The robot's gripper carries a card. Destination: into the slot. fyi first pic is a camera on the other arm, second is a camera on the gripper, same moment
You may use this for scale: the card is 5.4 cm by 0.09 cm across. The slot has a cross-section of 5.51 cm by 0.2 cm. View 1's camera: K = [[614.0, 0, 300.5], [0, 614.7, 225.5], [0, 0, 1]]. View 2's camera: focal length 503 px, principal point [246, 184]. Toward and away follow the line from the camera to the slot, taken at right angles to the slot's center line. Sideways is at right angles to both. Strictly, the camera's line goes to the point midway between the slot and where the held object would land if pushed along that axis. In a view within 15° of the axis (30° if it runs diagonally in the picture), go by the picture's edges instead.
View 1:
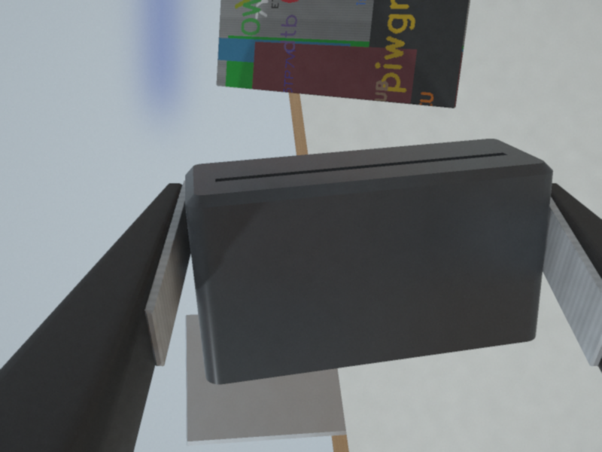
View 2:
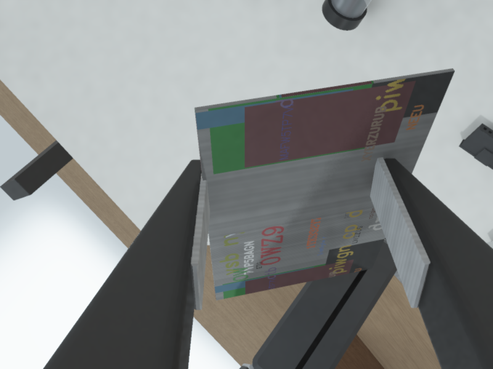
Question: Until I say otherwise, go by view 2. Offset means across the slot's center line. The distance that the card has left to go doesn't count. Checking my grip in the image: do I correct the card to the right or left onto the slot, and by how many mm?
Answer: Right, 17 mm
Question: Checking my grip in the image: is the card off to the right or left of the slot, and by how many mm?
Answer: Left, 17 mm
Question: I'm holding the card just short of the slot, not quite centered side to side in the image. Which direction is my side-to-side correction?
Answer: Rightward.
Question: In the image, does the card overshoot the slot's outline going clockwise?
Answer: Yes.
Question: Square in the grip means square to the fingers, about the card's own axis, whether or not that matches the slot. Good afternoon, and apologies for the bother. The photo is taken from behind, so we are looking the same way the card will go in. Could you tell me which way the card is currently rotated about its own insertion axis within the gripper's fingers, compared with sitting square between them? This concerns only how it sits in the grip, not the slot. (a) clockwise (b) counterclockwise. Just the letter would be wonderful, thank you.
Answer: b
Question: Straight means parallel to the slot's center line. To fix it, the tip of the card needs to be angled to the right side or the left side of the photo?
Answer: It needs to be angled to the left side.
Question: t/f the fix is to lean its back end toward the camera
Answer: true
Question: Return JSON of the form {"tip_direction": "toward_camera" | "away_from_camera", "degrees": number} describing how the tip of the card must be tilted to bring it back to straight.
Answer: {"tip_direction": "away_from_camera", "degrees": 9}
